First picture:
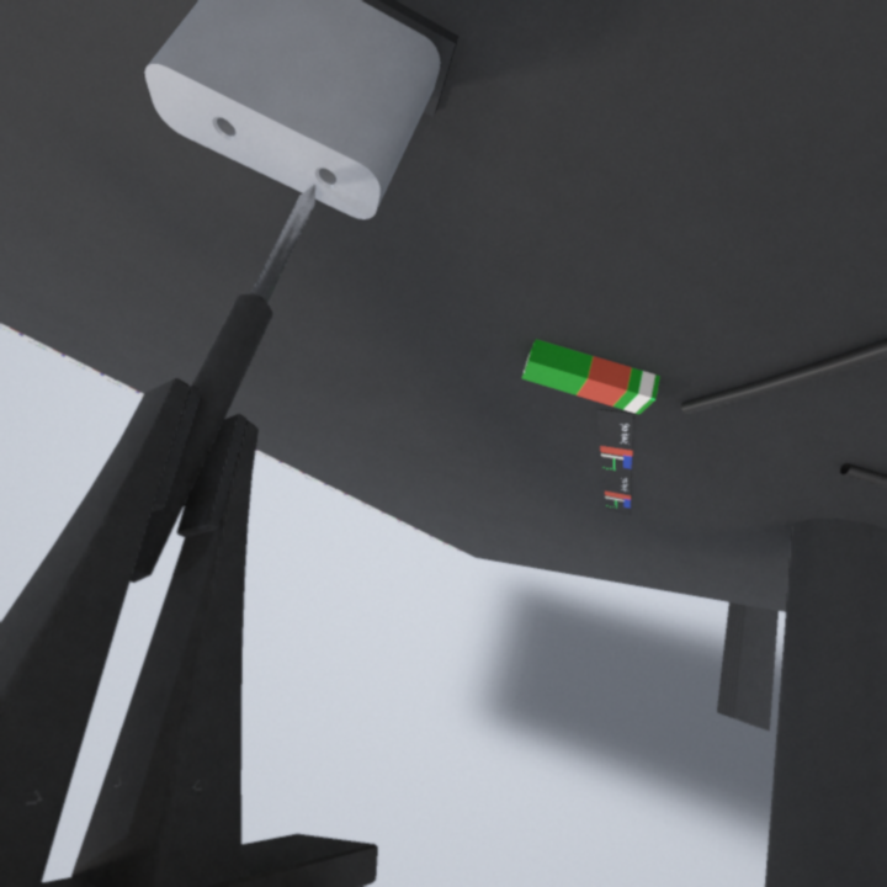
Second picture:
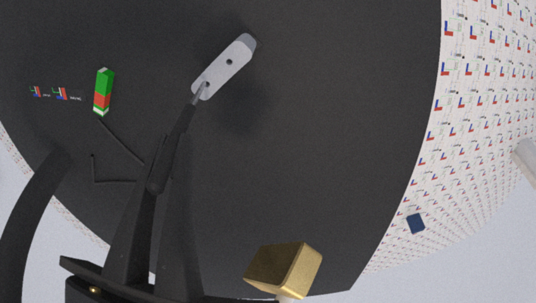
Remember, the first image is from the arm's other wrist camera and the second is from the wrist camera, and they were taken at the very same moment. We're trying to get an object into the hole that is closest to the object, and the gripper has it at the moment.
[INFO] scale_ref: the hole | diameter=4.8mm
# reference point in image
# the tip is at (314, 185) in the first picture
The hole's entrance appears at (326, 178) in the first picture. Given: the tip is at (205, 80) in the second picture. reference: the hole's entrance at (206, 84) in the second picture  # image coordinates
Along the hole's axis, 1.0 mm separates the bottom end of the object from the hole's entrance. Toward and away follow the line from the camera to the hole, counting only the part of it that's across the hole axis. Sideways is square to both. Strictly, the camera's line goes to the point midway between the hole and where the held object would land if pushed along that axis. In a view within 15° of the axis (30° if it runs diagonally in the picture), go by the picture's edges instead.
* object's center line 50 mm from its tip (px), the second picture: (185, 117)
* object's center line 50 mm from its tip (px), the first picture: (238, 340)
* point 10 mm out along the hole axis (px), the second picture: (203, 89)
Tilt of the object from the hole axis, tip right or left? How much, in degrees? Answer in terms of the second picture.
left, 0.8°
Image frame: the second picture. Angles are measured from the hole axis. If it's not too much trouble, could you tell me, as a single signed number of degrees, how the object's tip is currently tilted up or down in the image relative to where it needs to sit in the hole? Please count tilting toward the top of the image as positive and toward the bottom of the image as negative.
+5.6°
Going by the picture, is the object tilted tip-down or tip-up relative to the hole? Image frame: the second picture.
tip-up
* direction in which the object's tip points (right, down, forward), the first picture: [0.23, -0.89, 0.40]
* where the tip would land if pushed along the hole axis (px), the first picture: (316, 182)
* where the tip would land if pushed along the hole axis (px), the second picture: (206, 80)
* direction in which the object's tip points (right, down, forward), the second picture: [0.00, -0.71, 0.70]
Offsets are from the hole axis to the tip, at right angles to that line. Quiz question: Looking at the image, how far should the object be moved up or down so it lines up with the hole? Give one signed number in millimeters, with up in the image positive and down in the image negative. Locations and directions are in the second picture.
-3.9 mm
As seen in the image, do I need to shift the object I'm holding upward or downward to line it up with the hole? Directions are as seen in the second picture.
downward
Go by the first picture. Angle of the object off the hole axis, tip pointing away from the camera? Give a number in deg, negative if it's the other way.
5.4
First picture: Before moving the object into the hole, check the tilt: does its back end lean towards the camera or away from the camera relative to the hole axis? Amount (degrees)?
towards, 5.4°
